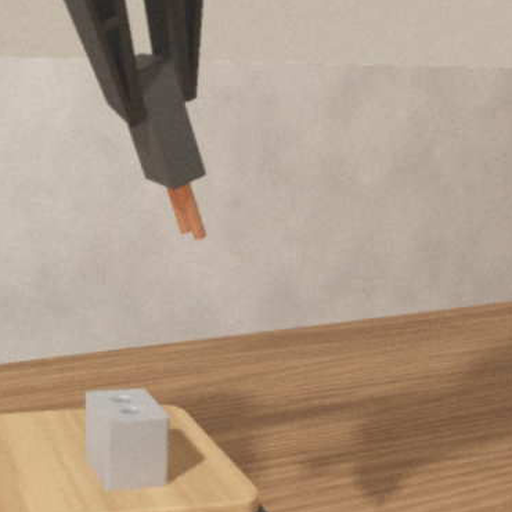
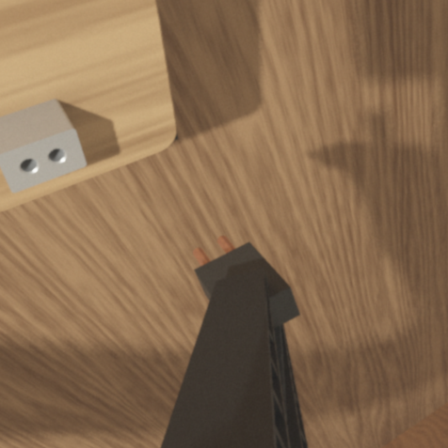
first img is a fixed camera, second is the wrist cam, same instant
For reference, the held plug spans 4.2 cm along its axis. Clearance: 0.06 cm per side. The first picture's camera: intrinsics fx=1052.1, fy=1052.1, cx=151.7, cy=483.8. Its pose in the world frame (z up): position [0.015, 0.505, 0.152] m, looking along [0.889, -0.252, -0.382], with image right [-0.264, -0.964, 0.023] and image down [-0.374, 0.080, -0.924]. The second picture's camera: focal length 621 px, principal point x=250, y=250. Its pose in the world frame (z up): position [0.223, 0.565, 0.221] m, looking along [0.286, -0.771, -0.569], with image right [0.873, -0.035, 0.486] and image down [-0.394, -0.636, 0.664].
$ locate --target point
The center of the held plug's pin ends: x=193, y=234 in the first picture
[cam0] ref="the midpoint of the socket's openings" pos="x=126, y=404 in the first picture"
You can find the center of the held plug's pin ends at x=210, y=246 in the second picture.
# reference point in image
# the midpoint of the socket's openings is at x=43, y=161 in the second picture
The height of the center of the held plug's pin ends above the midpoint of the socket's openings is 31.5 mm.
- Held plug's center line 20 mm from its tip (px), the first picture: x=168, y=156
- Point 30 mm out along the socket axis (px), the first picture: x=128, y=269
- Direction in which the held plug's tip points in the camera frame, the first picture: [0.31, 0.79, 0.52]
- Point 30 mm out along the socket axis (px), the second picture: x=78, y=230
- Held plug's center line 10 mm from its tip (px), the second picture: x=221, y=260
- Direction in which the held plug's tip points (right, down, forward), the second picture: [-0.36, -0.41, 0.84]
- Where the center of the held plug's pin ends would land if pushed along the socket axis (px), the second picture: x=166, y=182
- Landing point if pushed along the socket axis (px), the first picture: x=188, y=358
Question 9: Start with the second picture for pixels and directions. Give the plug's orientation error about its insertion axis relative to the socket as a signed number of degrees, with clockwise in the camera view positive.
-7°
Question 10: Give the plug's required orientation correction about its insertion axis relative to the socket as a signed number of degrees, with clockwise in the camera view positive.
7°
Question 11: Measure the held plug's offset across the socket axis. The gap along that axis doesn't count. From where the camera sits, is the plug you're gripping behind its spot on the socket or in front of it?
Behind
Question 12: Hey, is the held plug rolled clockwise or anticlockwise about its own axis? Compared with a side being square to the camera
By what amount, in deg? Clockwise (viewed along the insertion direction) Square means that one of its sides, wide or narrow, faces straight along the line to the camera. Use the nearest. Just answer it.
12° clockwise
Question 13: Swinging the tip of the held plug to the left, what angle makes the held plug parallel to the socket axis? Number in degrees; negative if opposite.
0
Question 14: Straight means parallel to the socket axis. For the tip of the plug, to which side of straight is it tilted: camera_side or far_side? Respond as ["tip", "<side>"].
["tip", "far_side"]
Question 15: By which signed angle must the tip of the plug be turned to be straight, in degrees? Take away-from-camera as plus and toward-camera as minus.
-22°
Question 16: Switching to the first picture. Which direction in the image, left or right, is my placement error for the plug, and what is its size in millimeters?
Right, 14.7 mm
